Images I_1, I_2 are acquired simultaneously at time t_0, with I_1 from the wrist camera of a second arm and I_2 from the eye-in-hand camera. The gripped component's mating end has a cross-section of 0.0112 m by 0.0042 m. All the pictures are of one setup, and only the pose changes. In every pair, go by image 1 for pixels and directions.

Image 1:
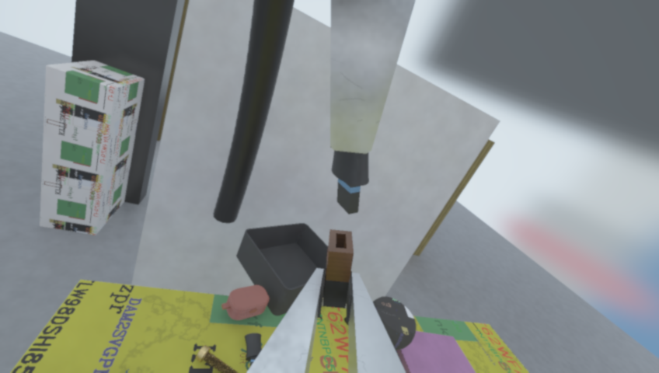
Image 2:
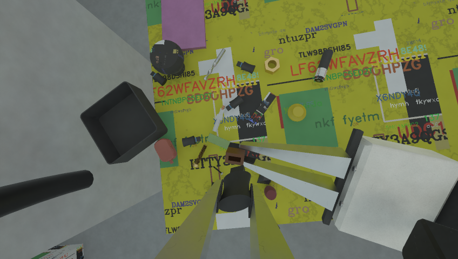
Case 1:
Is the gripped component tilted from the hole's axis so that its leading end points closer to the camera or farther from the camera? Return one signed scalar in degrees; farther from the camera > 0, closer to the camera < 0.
+2.9
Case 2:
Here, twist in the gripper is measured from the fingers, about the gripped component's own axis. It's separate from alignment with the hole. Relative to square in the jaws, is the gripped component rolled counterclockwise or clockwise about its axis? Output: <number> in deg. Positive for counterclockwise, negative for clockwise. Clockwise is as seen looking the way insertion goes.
+25.0
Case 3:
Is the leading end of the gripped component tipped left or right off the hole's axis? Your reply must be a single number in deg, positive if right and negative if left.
+3.3
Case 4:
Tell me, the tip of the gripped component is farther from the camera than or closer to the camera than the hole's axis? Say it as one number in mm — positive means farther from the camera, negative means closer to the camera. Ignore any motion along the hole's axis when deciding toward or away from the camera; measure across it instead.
-4.8
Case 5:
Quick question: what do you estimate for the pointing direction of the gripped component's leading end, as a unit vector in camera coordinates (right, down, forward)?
[-0.03, 0.91, 0.42]
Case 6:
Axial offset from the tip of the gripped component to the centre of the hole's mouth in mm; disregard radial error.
19.4 mm

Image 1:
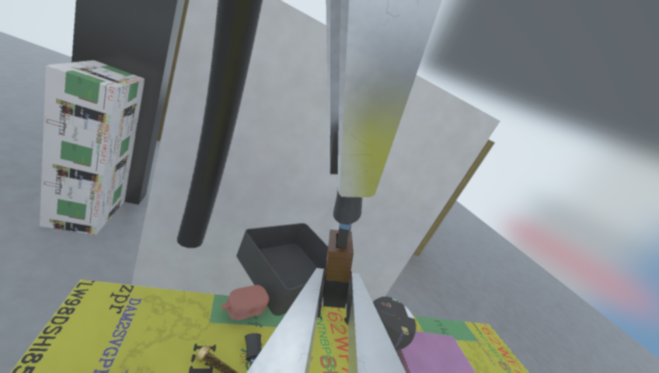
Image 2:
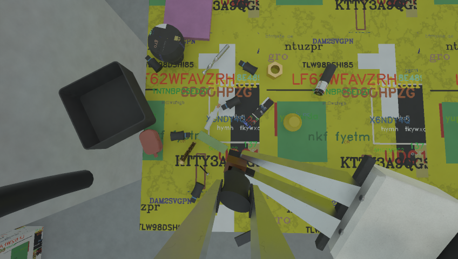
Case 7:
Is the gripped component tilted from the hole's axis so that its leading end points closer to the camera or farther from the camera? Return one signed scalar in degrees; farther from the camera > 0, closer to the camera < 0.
0.0
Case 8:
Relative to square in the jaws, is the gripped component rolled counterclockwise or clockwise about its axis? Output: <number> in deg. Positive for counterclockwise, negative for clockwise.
-20.2
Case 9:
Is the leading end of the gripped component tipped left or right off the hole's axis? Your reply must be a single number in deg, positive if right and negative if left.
-0.2
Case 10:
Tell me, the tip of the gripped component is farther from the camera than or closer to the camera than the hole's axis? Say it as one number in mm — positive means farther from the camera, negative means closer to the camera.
-2.2
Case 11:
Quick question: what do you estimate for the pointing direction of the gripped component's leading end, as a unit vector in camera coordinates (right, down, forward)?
[-0.10, 0.92, 0.38]
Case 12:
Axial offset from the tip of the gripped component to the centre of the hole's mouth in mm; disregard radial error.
1.4 mm
